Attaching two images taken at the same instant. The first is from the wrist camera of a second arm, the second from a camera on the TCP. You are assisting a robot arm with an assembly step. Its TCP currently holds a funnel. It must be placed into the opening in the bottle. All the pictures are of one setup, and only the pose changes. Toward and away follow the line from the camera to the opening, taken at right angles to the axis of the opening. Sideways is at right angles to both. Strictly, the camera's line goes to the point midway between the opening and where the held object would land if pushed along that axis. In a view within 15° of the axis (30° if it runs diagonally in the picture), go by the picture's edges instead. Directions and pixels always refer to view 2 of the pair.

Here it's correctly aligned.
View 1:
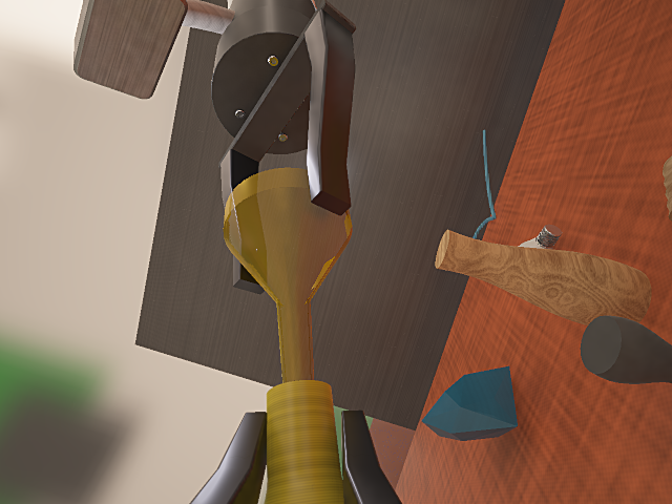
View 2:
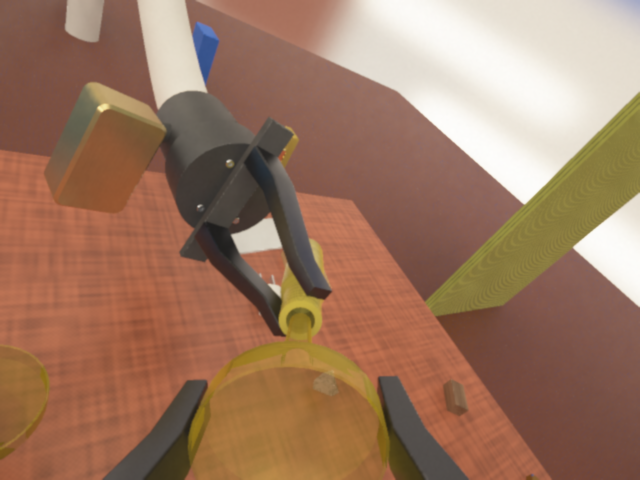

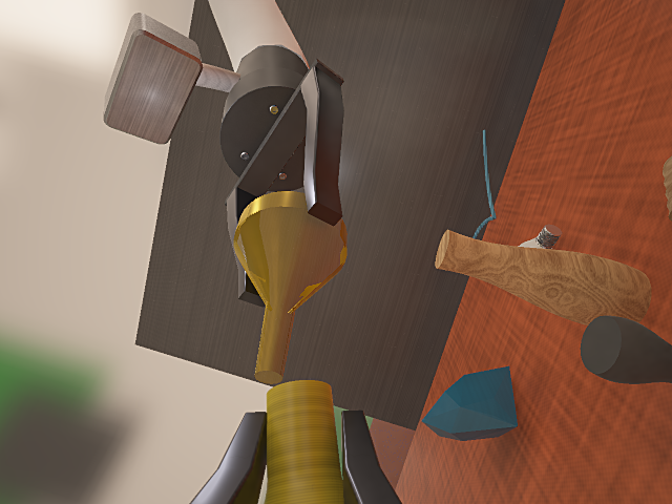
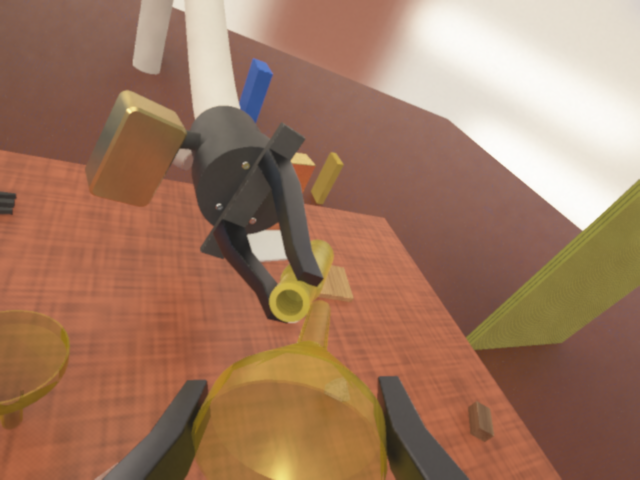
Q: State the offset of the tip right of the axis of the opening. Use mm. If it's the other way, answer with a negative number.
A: +13.1
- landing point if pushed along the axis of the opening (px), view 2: (322,301)

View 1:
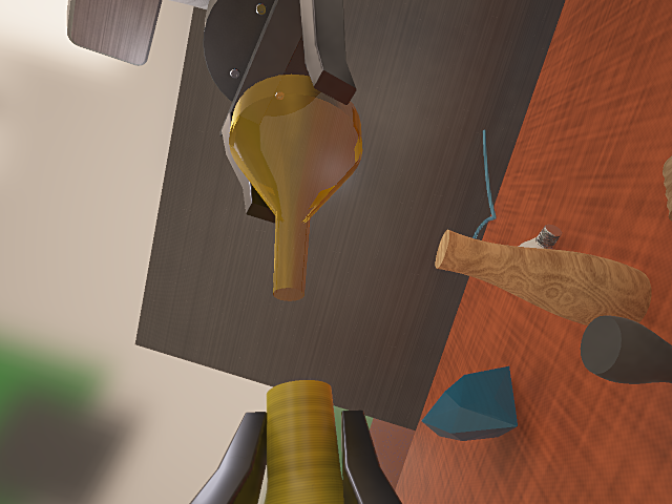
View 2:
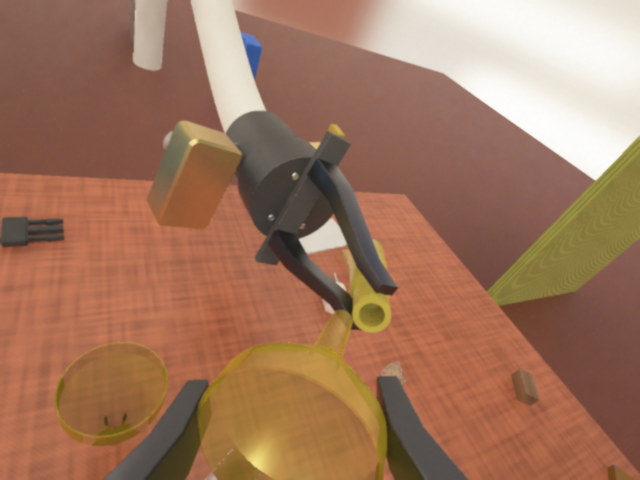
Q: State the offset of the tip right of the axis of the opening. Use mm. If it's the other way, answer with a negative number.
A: -13.0
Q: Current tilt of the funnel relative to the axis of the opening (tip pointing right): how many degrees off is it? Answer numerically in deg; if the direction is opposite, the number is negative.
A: +9
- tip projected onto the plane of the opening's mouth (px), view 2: (344,297)

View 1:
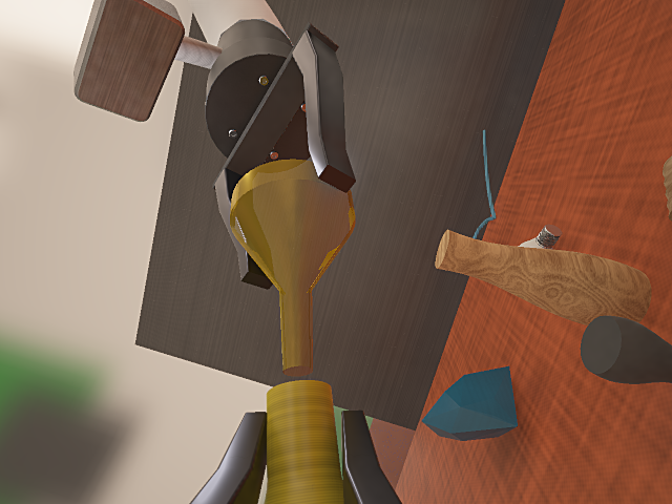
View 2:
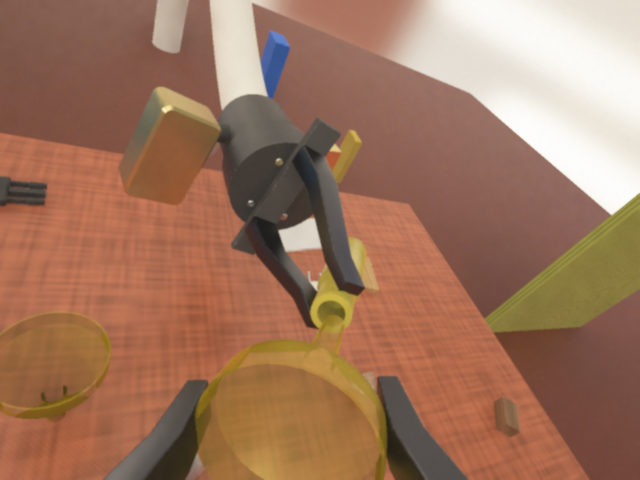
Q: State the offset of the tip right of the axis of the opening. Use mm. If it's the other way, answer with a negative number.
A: +2.4
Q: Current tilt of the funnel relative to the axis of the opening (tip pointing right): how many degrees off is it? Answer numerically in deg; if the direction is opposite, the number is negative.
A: +3
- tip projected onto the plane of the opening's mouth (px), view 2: (335,317)
